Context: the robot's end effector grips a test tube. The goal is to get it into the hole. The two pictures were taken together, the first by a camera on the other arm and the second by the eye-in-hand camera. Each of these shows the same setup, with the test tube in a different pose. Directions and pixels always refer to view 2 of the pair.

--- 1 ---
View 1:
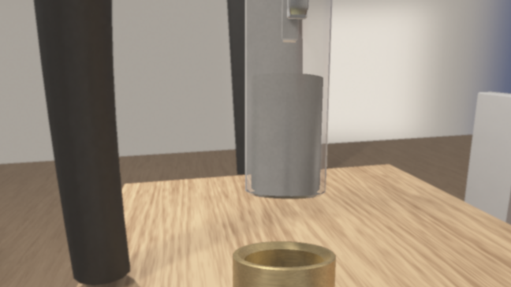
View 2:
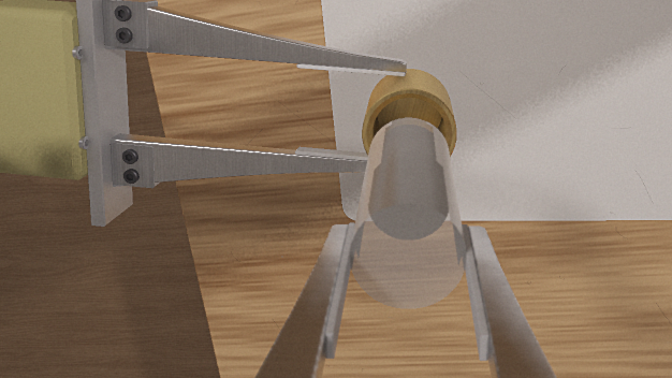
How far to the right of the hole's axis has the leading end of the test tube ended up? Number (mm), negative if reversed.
0.0

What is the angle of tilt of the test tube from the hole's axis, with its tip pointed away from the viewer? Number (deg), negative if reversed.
0

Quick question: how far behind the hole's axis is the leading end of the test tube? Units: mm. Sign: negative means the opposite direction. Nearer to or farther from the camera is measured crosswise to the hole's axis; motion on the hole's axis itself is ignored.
0.0

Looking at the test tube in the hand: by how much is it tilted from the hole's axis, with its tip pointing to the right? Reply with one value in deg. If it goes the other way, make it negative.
0

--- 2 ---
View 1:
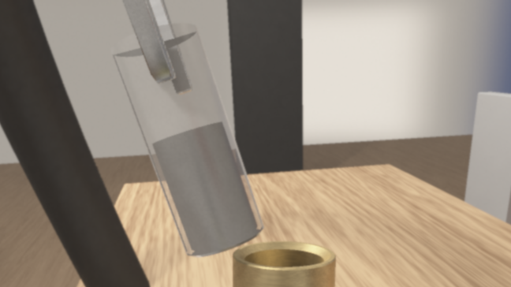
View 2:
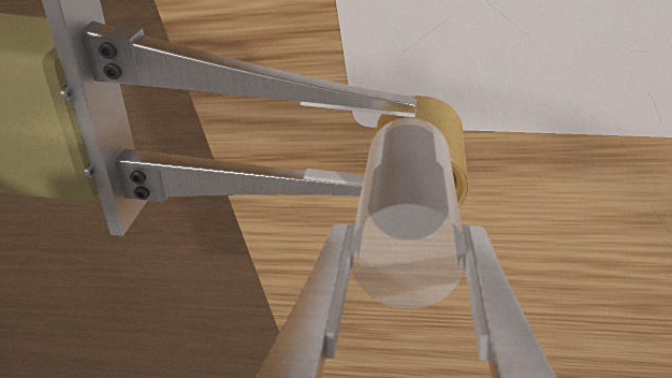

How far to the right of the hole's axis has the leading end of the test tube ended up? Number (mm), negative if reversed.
-3.4

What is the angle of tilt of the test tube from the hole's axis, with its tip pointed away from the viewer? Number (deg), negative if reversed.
19

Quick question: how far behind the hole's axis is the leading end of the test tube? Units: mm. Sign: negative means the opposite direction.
-17.7

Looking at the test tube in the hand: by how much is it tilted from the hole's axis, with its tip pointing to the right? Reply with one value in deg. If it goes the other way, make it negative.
-1

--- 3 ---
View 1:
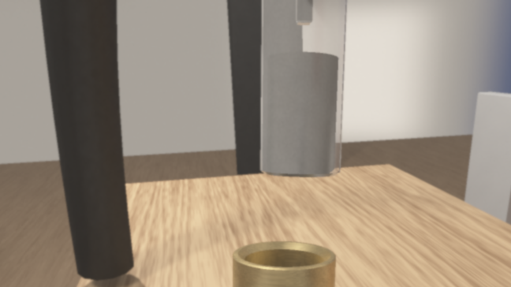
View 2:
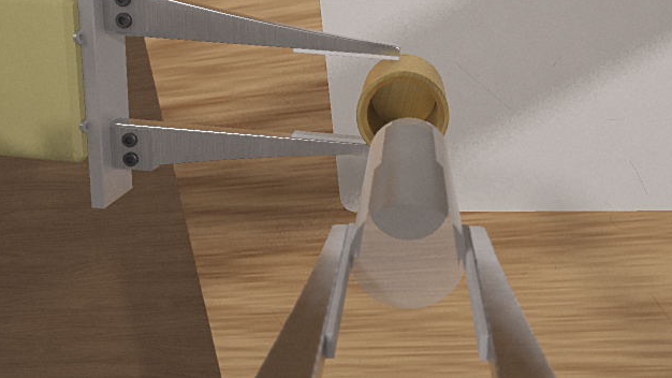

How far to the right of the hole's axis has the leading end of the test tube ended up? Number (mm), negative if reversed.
2.5

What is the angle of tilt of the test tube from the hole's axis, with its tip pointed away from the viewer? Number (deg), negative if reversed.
0

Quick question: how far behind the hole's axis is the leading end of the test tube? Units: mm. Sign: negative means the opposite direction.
4.6

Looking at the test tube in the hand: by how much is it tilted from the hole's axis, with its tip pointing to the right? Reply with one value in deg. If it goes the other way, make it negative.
0
